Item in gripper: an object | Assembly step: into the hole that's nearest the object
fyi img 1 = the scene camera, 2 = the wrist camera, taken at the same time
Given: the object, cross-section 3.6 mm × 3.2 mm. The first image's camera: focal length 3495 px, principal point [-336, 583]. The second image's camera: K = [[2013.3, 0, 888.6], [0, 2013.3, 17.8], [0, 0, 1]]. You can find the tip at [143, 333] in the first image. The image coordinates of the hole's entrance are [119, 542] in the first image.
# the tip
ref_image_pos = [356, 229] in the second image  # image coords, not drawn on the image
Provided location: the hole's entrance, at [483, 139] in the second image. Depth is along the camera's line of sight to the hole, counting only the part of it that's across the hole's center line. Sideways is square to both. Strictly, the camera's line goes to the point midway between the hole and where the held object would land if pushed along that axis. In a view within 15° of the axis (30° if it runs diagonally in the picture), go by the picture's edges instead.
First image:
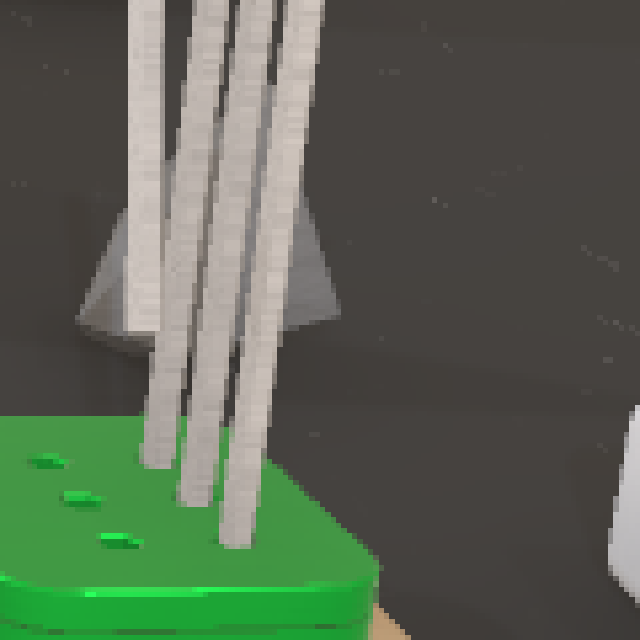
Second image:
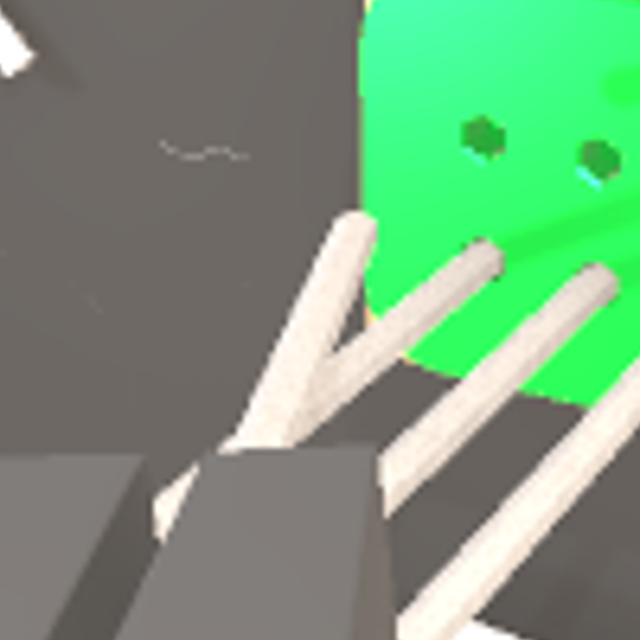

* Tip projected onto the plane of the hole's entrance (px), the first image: [119, 542]
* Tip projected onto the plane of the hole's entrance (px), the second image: [483, 139]
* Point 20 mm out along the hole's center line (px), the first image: [142, 343]
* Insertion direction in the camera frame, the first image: [-0.06, 0.93, 0.37]
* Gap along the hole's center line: 21 mm
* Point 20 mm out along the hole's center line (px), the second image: [363, 225]
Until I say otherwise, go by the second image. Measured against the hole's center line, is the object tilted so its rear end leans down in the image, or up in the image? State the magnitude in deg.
Down, 14.3 degrees
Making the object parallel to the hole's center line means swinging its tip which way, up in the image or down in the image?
Down
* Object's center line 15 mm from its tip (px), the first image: [145, 172]
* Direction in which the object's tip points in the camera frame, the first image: [0.00, 1.00, 0.03]
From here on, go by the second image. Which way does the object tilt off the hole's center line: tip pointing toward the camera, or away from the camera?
Away
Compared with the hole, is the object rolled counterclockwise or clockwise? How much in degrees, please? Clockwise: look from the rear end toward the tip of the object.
Hard to tell from this view: somewhere between 23.0 degrees clockwise and 14.0 degrees counterclockwise. A closer look or another angle would help.
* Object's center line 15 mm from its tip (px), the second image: [316, 321]
